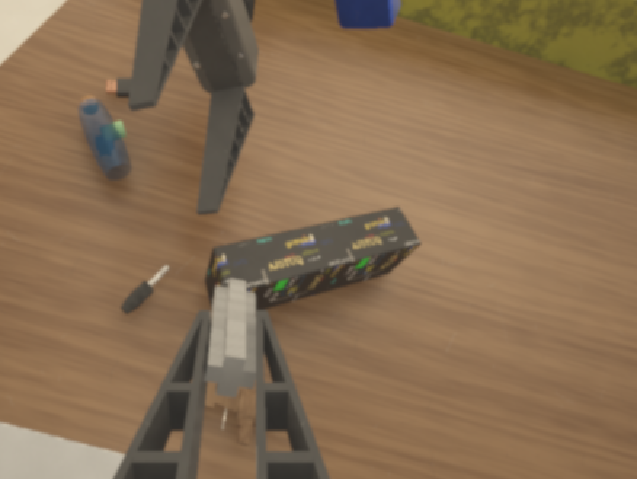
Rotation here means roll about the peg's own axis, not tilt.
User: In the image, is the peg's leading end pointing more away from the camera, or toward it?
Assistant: away
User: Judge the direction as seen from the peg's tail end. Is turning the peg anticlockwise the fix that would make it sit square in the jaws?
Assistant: yes
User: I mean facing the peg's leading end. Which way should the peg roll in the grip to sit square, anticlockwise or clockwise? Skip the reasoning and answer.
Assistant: clockwise
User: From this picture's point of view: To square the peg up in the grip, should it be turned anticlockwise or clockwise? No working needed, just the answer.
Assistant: anticlockwise
